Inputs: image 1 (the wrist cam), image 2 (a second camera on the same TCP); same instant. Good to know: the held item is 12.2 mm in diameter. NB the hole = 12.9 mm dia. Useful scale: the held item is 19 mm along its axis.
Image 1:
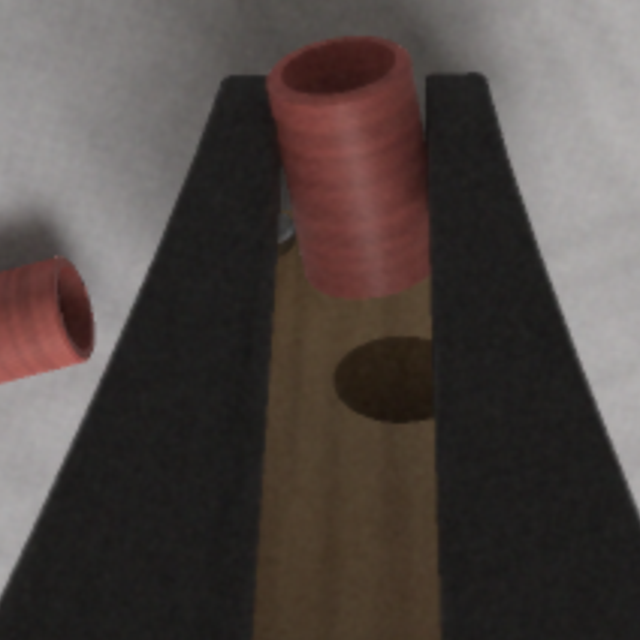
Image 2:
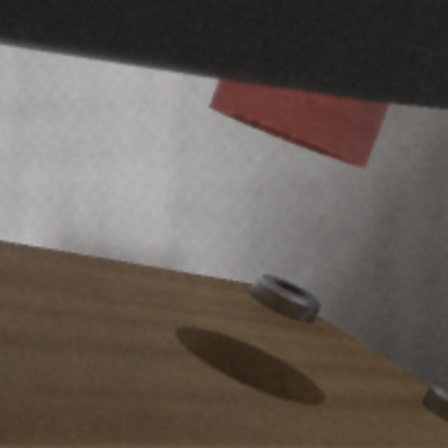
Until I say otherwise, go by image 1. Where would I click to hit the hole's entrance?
(401, 378)
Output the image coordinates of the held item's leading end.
(373, 259)
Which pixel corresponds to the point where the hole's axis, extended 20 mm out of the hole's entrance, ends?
(399, 202)
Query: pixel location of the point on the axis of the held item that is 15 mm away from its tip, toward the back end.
(346, 109)
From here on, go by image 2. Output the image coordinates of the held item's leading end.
(287, 137)
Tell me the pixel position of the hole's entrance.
(251, 365)
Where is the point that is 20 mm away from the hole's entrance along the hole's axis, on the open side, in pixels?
(361, 132)
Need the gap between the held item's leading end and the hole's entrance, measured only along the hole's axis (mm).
18 mm
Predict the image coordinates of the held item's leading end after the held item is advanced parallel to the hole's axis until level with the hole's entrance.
(190, 347)
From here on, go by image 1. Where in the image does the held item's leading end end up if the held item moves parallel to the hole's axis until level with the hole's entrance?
(376, 414)
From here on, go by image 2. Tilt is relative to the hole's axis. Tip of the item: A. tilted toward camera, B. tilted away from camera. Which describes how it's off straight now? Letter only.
A
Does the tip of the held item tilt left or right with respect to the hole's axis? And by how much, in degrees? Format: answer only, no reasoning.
Right, 4°
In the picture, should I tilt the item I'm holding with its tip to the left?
Yes
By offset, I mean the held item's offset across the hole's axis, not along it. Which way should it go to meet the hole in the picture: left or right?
Right
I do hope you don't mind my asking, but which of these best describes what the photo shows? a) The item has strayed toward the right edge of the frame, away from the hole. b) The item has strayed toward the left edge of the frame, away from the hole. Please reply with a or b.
b
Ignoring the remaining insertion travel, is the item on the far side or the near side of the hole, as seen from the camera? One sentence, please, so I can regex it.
It is on the near side.
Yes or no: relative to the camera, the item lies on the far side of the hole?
No
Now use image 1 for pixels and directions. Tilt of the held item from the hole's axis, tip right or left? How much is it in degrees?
Right, 8°
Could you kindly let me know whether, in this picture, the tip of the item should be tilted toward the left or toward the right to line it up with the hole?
The tip should be tilted toward the left.
